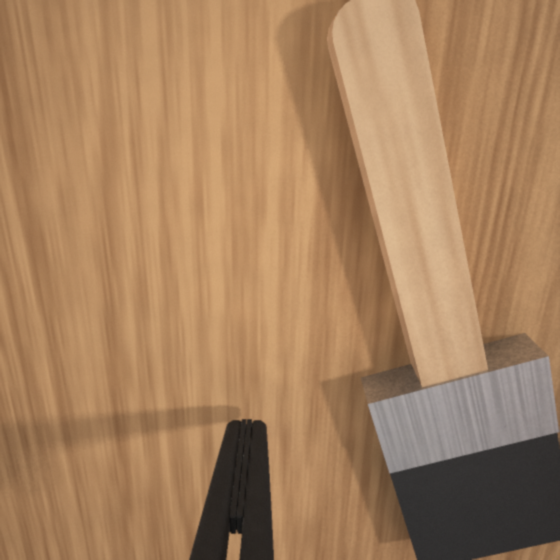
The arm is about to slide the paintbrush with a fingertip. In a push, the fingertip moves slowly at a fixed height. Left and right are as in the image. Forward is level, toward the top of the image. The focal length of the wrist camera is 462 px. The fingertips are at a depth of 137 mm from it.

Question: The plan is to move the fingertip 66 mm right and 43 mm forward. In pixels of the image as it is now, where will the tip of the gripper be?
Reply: (495, 294)

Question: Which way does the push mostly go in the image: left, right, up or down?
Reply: right

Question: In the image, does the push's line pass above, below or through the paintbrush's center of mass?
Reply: Above it

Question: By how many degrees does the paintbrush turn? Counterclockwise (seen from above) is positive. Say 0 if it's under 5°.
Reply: -22
